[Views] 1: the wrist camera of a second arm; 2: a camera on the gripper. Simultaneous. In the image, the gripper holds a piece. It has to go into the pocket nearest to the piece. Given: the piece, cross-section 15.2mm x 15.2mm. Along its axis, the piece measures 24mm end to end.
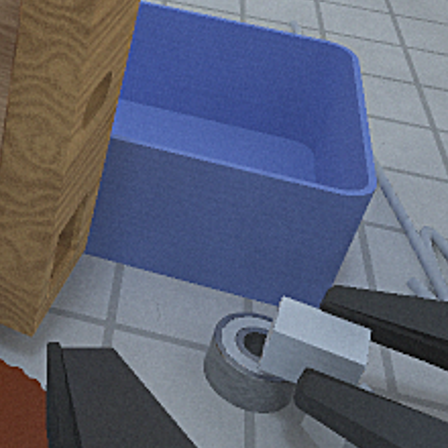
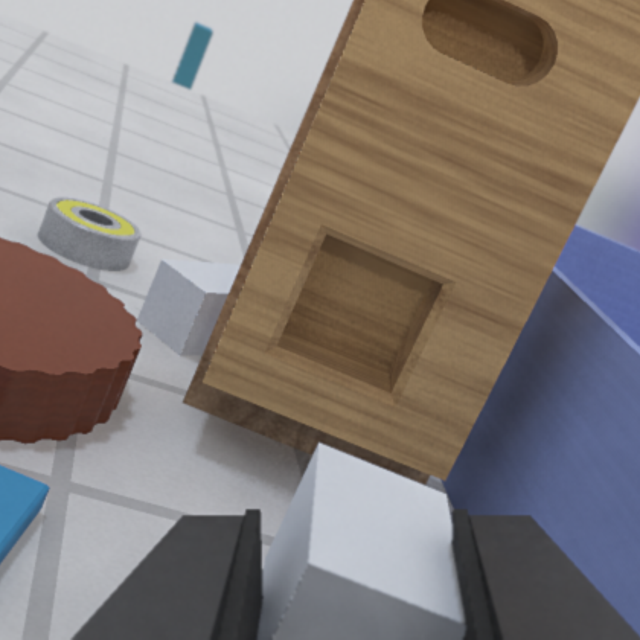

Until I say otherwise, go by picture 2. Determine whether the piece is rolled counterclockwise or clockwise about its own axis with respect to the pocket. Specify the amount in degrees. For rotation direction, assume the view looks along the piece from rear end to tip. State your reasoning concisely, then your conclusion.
Across its tip, its midline runs from x=291, y=500 to x=417, y=550
Matched to the pocket, that would run from x=291, y=500 to x=417, y=550
So it's rolled about 0°
=> 0°

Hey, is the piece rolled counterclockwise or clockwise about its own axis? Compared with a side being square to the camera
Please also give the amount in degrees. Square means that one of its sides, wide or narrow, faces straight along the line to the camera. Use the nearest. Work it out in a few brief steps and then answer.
Across its tip, its midline runs from x=291, y=500 to x=417, y=550
Square to the camera, that would run from x=286, y=525 to x=423, y=526
So it's rolled about 24° clockwise
=> 24° clockwise

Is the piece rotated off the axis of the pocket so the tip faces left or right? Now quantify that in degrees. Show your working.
Tip at x=354, y=525
20 mm back along its center line: x=354, y=635
If it were straight, that would be at x=354, y=635
The difference has a component of 0.0 px left
At about 10.92 px/mm, that's 0.0 / 10.92 = 0.0 mm
Its rear end leans asin(0.0 / 20) = 0° that way
=> 0°

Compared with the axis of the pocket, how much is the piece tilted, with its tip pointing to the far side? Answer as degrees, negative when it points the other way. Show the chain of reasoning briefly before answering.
Tip at x=354, y=525
20 mm back along its center line: x=354, y=635
If it were straight, that would be at x=354, y=635
The difference has a component of 0.2 px to the near side
At about 9.53 px/mm, that's 0.2 / 9.53 = 0.0 mm
Its rear end leans asin(0.0 / 20) = 0° that way
=> 0

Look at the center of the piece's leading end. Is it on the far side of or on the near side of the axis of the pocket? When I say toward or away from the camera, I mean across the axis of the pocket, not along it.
Far side

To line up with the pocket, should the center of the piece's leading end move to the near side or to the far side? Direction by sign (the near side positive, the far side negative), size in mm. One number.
4.6

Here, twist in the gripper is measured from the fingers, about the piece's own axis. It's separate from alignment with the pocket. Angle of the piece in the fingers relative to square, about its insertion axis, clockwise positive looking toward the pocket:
+24°

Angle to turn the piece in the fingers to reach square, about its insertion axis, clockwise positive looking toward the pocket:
-24°
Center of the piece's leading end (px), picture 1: x=270, y=331
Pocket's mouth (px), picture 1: x=67, y=244
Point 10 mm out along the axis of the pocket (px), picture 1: x=99, y=256
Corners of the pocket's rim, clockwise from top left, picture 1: x=85, y=197, x=74, y=250, x=49, y=292, x=59, y=236
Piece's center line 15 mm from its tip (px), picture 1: x=324, y=352
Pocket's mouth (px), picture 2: x=359, y=318
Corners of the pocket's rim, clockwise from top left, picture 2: x=326, y=236, x=444, y=286, x=391, y=396, x=275, y=349
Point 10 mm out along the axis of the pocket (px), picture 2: x=359, y=337
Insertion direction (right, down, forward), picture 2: [0.00, -0.26, 0.97]
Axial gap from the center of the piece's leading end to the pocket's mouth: 61.8 mm
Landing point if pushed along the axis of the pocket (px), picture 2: x=355, y=343
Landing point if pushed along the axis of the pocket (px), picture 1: x=66, y=252
